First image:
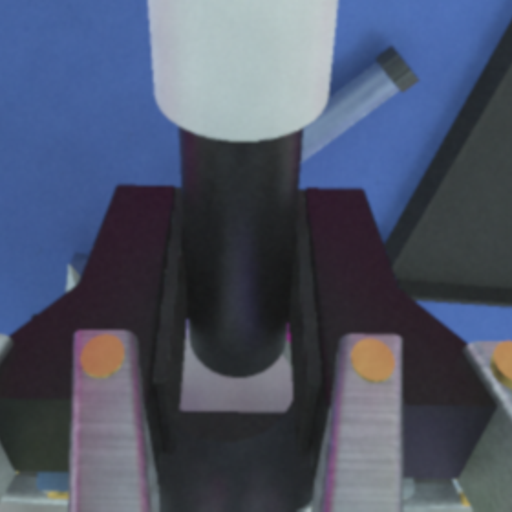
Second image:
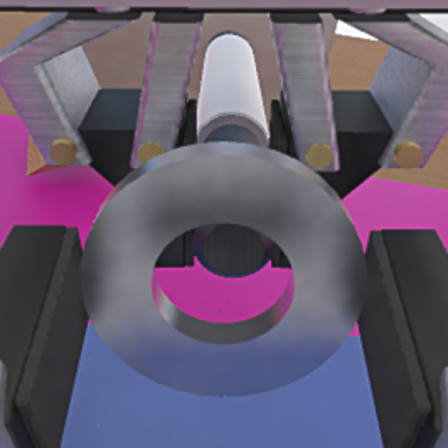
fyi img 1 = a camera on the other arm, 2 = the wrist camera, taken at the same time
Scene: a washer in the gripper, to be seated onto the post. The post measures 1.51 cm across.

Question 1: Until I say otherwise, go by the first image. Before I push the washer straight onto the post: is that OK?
Yes. It's lined up and straight, so slide it straight on.
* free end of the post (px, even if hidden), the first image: (237, 339)
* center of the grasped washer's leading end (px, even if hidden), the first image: (225, 368)
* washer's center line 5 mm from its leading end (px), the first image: (225, 386)
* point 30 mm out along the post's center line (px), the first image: (236, 445)
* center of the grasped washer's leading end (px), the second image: (223, 266)
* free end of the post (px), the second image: (233, 249)
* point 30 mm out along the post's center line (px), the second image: (236, 378)
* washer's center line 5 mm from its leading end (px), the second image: (222, 285)
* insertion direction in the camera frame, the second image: [0.02, -0.34, 0.94]
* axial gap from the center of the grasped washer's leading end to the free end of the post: 6 mm
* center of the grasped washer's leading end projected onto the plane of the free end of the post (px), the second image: (223, 246)
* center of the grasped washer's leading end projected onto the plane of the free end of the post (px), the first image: (225, 343)
